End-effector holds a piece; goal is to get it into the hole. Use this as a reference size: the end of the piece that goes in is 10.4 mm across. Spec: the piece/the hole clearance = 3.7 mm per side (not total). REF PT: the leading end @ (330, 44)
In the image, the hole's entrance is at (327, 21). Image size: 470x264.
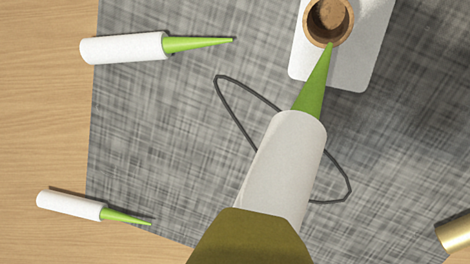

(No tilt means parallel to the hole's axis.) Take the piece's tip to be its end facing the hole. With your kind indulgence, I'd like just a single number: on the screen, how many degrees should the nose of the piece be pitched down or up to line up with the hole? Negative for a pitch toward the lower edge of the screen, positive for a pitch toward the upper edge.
-22°
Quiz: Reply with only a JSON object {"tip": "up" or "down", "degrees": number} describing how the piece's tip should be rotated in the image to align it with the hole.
{"tip": "down", "degrees": 22}
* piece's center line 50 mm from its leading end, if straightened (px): (330, 81)
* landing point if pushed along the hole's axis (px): (330, 35)
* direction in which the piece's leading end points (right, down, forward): [0.30, -0.78, 0.56]
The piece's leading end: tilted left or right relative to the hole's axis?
right
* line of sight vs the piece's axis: 33°
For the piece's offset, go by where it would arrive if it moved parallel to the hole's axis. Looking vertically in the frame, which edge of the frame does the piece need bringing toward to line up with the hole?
The top edge
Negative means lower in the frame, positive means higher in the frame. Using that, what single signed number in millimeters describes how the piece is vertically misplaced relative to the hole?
-5.2 mm
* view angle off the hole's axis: 6°
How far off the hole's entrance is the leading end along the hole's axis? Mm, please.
Can't tell exactly from nearly end-on: roughly 14 to 31 mm. A look from the side would help.
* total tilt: 25°
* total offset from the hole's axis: 5.4 mm
